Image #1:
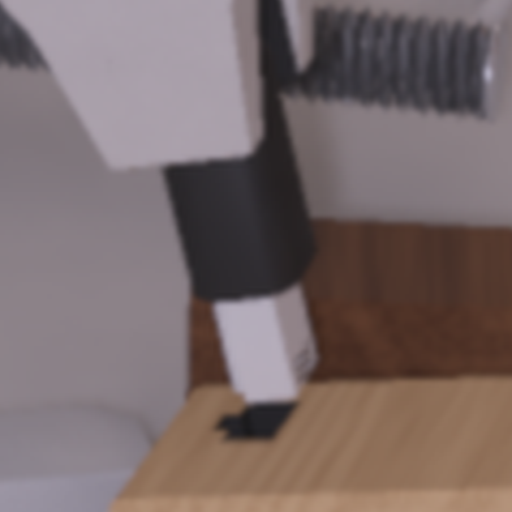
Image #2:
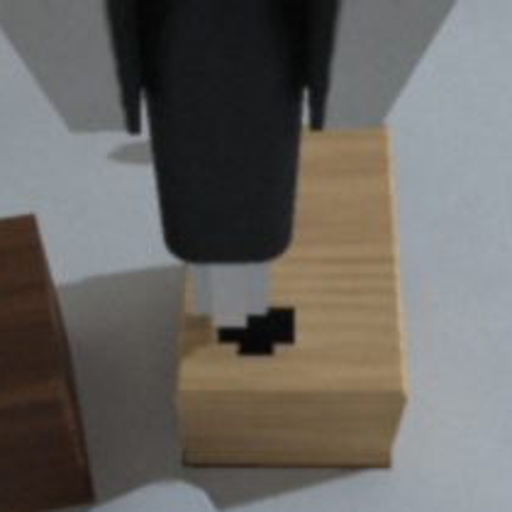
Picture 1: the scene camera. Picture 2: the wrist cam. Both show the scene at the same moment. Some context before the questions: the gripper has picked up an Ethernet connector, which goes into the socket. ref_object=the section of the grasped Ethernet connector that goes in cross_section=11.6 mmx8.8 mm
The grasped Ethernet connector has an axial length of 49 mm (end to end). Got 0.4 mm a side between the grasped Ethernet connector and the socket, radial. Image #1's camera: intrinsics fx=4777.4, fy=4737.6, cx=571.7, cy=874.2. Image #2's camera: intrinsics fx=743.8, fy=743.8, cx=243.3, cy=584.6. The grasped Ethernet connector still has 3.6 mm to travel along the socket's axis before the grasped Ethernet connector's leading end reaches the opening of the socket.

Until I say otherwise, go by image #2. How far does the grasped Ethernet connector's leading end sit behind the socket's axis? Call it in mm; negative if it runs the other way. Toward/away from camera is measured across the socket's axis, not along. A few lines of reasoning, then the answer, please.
Image #2: tip at [229, 297], socket at [255, 325]
Image #1: tip at [281, 381], socket at [260, 421]
Let g be the gap along the axis, d the offset away from image #2's camera, and s the offset to the right in image #2
s ≈ -4.1 mm
In image #2 it looks 4.1 mm out along the axis: 0.64 g + 0.77 d + 0.02 s = 4.1
In image #1 it looks 4.5 mm out along the axis: 0.92 g - 0.12 d - 0.36 s = 4.5
Solving: g = 3.6 mm, d = 2.4 mm
=> 2.4
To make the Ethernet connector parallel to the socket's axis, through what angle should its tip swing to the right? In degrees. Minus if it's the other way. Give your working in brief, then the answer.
Tip at [229, 297]
30 mm back along its center line: [225, 125]
If it were straight, that would be at [218, 116]
The difference has a component of 6.3 px to the right
At about 8.5 px/mm, that's 6.3 / 8.5 = 0.7 mm
Its rear end leans asin(0.7 / 30) = 1° that way, so its tip points to the left
=> 1
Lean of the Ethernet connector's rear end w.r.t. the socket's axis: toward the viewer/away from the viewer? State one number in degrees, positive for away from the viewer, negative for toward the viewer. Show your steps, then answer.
If it were straight, the Ethernet connector would be seen about 42° from end-on
It's seen about 39° from end-on
Its rear end leans 42 - 39 = 3° toward the viewer, so its tip points away from the viewer
=> -3
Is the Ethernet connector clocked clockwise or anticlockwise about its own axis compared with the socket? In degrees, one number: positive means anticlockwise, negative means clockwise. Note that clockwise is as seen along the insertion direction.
3
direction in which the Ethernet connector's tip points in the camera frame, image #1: [0.19, 0.85, 0.49]
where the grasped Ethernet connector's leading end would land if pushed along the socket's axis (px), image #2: [230, 313]
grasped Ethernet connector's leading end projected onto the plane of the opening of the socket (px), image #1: [286, 407]
